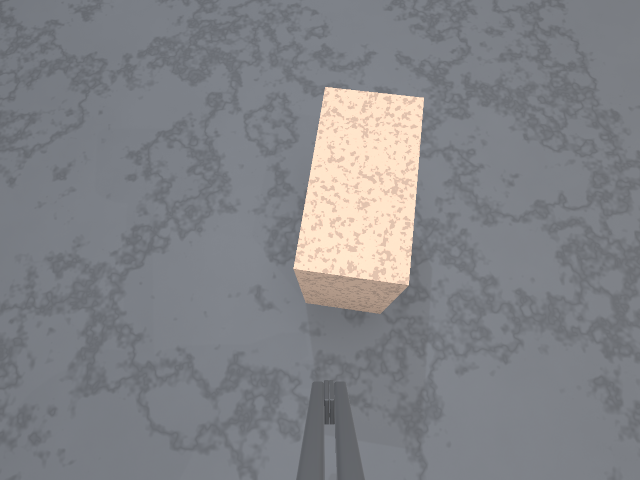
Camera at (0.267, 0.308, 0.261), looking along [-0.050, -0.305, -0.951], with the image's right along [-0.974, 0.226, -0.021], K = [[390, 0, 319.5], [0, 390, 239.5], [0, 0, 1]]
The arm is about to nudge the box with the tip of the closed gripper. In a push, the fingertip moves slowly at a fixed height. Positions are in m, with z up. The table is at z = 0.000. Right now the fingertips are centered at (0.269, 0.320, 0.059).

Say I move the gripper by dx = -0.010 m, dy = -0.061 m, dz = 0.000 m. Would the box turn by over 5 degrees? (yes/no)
yes
